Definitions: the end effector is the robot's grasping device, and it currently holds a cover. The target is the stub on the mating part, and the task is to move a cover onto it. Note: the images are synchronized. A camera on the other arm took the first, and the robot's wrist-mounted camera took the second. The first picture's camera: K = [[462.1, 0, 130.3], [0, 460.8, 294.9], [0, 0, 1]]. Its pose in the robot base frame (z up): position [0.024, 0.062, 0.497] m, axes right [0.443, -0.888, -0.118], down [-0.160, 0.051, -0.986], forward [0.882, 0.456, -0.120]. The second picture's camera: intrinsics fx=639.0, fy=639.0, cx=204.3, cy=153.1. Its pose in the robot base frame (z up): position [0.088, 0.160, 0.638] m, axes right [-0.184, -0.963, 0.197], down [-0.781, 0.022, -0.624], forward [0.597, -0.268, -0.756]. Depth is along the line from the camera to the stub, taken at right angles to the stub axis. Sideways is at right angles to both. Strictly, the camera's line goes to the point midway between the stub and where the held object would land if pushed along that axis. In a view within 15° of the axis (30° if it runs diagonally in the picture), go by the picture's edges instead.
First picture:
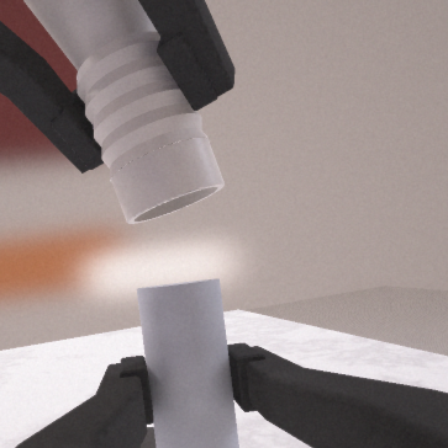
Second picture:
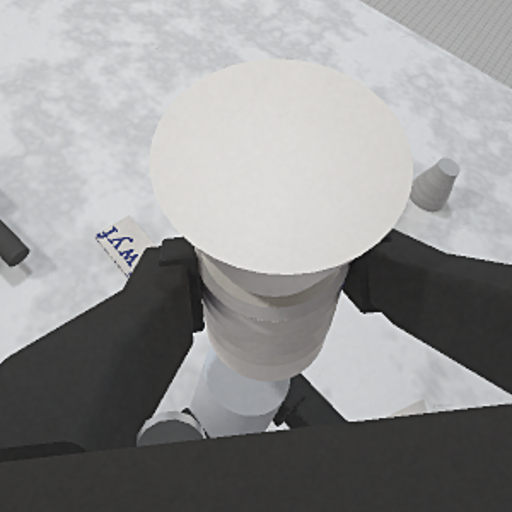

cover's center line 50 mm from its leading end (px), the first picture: (110, 30)
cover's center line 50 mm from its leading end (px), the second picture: (274, 212)
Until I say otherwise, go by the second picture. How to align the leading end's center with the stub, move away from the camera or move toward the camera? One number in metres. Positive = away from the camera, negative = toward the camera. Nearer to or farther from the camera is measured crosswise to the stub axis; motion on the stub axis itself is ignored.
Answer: -0.003
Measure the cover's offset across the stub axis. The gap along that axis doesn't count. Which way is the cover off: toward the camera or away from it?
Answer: Away from the camera, 3 mm.
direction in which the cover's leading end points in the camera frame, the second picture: [0.05, 0.58, 0.81]
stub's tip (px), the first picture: (177, 283)
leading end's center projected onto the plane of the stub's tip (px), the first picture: (184, 282)
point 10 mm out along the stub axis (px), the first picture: (173, 246)
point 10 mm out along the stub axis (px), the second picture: (254, 353)
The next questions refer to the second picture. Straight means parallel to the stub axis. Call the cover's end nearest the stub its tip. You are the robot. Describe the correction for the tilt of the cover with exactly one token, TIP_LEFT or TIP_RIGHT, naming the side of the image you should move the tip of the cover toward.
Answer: TIP_LEFT
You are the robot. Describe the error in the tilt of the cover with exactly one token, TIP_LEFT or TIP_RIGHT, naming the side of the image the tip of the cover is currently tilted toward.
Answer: TIP_RIGHT
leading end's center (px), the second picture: (266, 320)
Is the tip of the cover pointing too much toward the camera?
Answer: No
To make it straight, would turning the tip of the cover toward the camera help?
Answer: Yes
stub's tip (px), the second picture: (247, 371)
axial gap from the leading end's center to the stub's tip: 0.021 m
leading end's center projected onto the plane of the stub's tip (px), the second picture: (248, 361)
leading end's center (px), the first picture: (175, 205)
